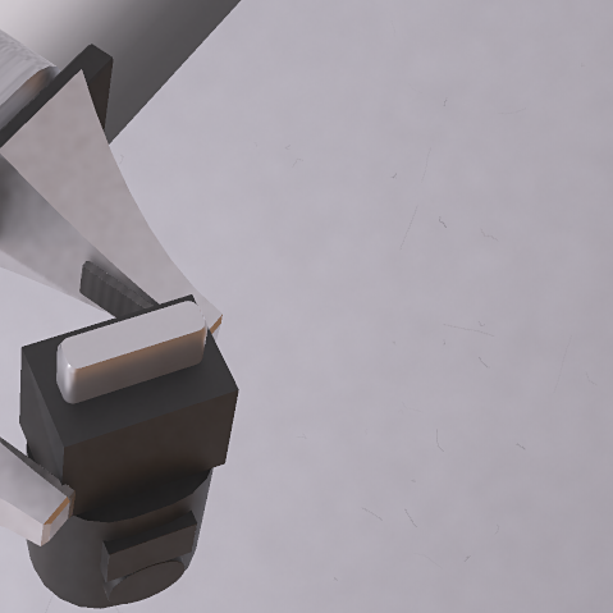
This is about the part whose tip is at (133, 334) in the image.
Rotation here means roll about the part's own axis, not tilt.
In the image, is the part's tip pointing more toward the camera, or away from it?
Toward
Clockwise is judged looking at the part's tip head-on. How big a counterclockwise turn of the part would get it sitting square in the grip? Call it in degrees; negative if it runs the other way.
+32
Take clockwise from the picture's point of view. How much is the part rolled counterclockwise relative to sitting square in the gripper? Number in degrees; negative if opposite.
-32
